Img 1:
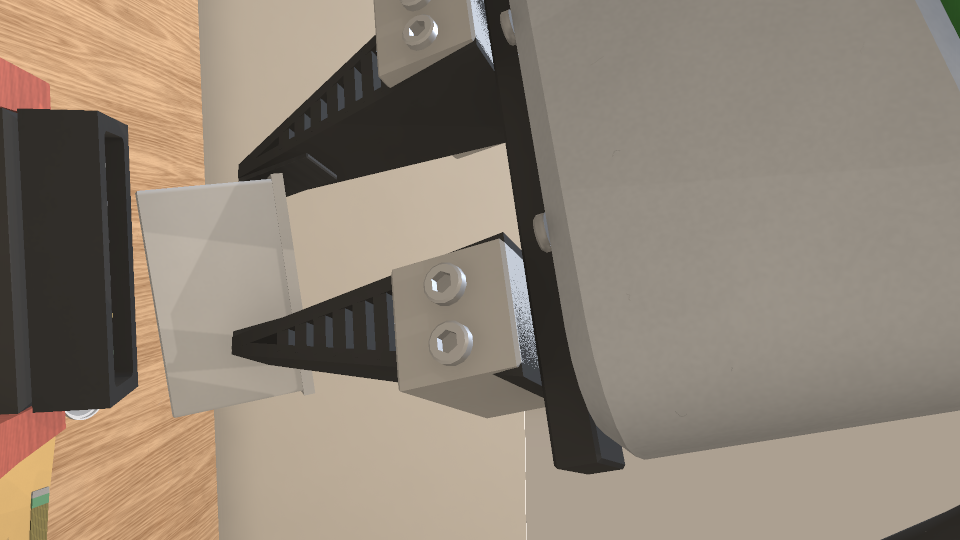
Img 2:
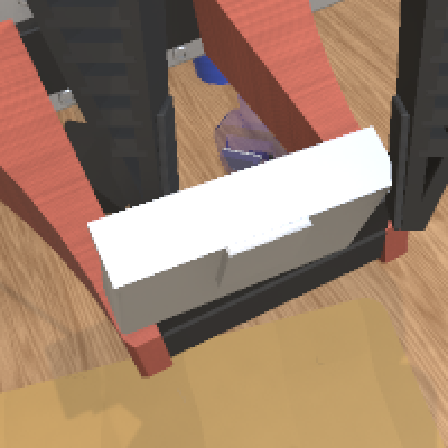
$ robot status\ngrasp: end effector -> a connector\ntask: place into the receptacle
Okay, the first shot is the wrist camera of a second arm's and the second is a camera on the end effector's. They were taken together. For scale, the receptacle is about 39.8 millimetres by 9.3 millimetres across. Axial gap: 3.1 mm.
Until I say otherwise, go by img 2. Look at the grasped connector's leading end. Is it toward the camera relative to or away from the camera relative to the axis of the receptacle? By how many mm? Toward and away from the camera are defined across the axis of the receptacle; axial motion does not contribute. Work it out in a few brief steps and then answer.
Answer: Img 2: leading end at x=231, y=265, receptacle at x=257, y=217
Img 1: leading end at x=155, y=304, receptacle at x=119, y=259
Let g be the gap along the axis, d the offset away from img 2's camera, and s the offset to the right in img 2
s ≈ -5.1 mm
In img 2 it looks -7.2 mm out along the axis: 0.52 g + 0.86 d + 0.03 s = -7.2
In img 1 it looks 5.3 mm out along the axis: 0.96 g - 0.27 d + 0.09 s = 5.3
Solving: g = 3.2 mm, d = -10.1 mm
So: 10.1 mm toward
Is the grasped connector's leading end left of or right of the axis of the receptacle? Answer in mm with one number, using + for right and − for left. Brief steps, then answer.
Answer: Leading end at x=231, y=265, receptacle at x=257, y=217
Gap along the axis ≈ 3.1 mm
Pushed straight in, it lands at x=232, y=274
Its miss has a component of 31.2 px left
Scale that way ≈ 6.11 px/mm
Offset = 31.2 / 6.11 = 5.1 mm
So: -5.1
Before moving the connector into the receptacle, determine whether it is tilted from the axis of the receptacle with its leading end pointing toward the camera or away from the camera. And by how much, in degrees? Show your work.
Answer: If it were straight, the connector would be seen about 28° from end-on
It's seen about 21° from end-on
Its rear end leans 28 - 21 = 7° toward the camera, so its leading end points away from the camera
So: 7° away
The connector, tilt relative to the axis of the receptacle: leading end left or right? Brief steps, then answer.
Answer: Leading end at x=231, y=265
20 mm back along its center line: x=249, y=213
If it were straight, that would be at x=220, y=196
The difference has a component of 26.6 px right
At about 7.54 px/mm, that's 26.6 / 7.54 = 3.5 mm
Its rear end leans asin(3.5 / 20) = 10° that way, so its leading end points left
So: Left
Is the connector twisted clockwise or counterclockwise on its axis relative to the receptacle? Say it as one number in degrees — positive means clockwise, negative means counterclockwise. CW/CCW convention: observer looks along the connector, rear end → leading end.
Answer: 1
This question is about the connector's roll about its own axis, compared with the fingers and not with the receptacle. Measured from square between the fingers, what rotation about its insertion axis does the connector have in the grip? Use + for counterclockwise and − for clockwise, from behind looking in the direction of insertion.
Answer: 26°
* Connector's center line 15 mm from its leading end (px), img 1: x=246, y=291
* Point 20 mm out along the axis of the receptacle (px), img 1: x=250, y=257
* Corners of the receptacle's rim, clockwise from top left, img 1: x=104, y=130, x=123, y=138, x=133, y=375, x=115, y=388
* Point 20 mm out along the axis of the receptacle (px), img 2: x=252, y=145
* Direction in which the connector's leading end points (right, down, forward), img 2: [-0.18, 0.37, 0.91]
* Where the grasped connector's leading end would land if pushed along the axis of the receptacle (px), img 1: x=136, y=305
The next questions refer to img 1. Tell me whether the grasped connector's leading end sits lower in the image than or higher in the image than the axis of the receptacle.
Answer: Lower
